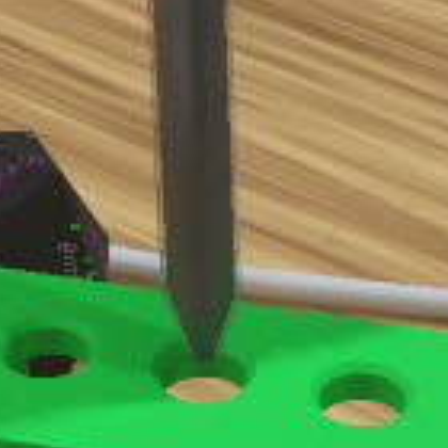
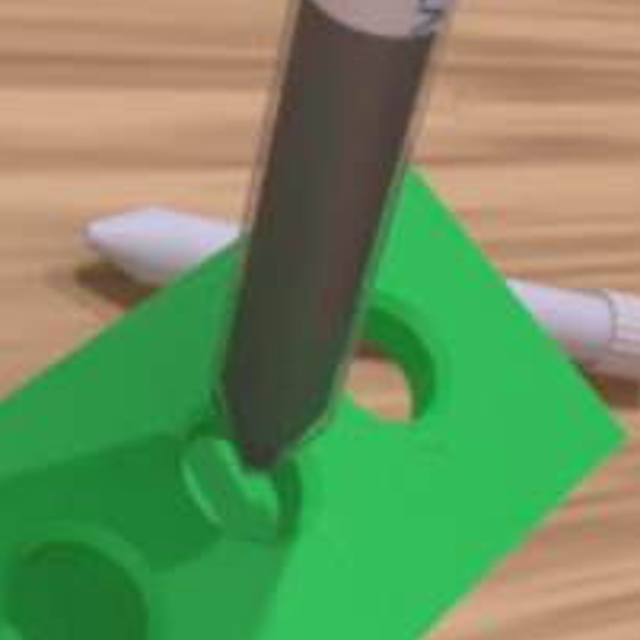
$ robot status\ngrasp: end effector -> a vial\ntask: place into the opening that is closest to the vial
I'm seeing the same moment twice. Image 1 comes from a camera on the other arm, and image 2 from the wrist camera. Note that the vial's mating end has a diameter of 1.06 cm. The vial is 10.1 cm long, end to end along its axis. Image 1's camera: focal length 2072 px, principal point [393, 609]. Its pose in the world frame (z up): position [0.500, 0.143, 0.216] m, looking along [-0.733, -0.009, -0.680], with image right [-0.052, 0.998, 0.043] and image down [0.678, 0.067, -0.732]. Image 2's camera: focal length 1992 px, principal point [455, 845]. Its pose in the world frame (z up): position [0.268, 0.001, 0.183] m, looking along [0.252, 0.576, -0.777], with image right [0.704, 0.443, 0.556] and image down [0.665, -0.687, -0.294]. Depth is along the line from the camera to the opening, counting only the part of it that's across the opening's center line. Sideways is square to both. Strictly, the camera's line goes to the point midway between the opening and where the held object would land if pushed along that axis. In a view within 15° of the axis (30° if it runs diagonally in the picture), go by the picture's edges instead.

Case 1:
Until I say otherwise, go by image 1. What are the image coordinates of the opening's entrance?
[203, 369]

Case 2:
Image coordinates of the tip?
[204, 366]

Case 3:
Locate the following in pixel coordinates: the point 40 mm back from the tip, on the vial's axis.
[191, 57]

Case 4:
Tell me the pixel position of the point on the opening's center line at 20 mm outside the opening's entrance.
[200, 241]

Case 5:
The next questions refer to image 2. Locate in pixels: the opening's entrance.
[250, 470]

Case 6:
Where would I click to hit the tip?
[255, 466]

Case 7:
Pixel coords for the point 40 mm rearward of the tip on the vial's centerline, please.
[347, 98]

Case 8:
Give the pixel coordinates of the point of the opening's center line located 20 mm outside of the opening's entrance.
[373, 356]

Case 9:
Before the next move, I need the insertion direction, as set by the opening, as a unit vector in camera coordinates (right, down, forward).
[-0.56, 0.29, 0.78]

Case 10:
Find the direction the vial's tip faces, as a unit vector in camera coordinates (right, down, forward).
[-0.24, 0.46, 0.85]

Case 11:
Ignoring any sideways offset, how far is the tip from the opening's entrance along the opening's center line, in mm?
0.6 mm

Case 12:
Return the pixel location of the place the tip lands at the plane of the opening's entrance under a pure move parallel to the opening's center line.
[252, 469]

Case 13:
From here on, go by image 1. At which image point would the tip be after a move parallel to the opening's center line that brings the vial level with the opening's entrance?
[205, 369]

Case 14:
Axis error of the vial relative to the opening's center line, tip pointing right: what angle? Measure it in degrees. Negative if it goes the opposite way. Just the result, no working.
1

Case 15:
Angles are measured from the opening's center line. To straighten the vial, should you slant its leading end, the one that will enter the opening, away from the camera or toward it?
away

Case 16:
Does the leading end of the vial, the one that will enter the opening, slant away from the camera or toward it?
toward

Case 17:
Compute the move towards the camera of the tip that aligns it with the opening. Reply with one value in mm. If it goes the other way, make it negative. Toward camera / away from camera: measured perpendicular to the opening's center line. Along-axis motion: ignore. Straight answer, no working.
-0.1

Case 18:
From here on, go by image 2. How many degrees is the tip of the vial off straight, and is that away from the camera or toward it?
6°, away from the camera

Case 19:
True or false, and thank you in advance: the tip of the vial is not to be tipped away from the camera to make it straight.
True
